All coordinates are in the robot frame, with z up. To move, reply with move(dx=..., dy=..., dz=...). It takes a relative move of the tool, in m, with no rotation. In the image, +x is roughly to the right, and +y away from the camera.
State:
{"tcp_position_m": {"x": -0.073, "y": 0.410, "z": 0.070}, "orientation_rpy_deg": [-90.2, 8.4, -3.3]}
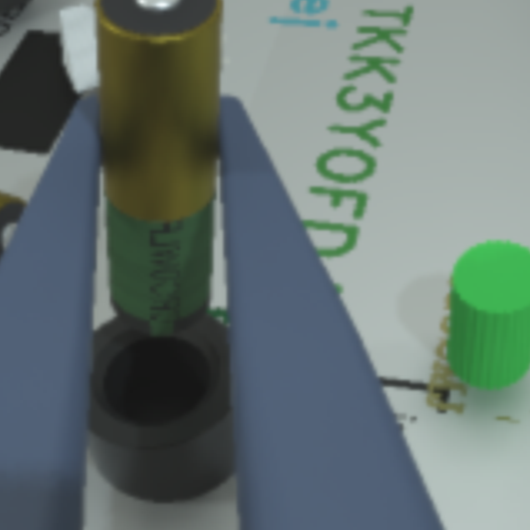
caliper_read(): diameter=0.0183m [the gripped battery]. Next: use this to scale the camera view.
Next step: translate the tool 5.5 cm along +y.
move(dx=0.000, dy=0.055, dz=0.000)
